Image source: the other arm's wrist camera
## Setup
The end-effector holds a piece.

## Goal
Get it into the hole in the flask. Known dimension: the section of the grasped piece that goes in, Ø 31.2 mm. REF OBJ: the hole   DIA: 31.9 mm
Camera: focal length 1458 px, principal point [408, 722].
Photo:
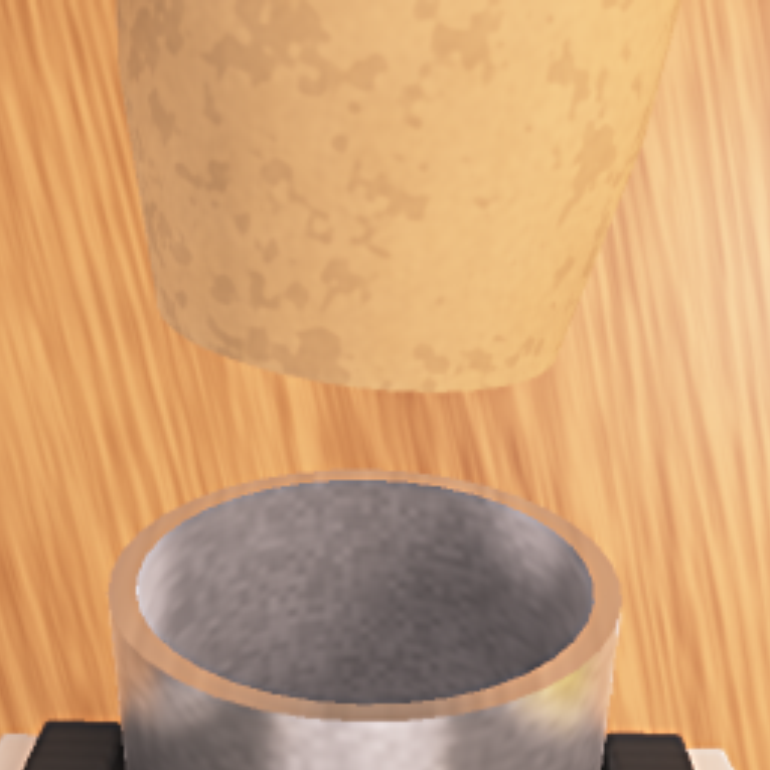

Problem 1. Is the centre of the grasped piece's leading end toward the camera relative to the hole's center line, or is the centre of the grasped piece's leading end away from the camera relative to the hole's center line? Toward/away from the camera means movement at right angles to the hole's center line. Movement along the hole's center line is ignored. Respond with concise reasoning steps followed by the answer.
Leading end at [359, 322], hole at [366, 577]
Gap along the axis ≈ 17.5 mm
Pushed straight in, it lands at [357, 563]
Its miss has a component of 13.9 px away from the camera
Scale that way ≈ 6.82 px/mm
Offset = 13.9 / 6.82 = 2.0 mm
Final answer: away

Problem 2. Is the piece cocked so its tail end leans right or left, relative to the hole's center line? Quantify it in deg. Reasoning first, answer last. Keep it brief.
Leading end at [359, 322]
10 mm back along its center line: [378, 160]
If it were straight, that would be at [361, 161]
The difference has a component of 16.7 px right
At about 16.47 px/mm, that's 16.7 / 16.47 = 1.0 mm
Its tail end leans asin(1.0 / 10) = 6° that way, so its leading end points left
Final answer: 6° right

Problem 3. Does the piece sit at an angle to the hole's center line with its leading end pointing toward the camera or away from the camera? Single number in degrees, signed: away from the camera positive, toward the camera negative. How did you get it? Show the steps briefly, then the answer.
If it were straight, the piece would be seen about 71° from end-on
It's seen about 74° from end-on
Its tail end leans 74 - 71 = 3° away from the camera, so its leading end points toward the camera
Final answer: -3

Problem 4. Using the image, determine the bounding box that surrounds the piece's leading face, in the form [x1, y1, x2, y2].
[158, 266, 556, 391]

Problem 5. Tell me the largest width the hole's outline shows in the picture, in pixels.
458

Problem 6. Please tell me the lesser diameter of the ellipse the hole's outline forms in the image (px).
223

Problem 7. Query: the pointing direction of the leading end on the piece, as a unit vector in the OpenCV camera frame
[-0.13, 0.85, 0.51]
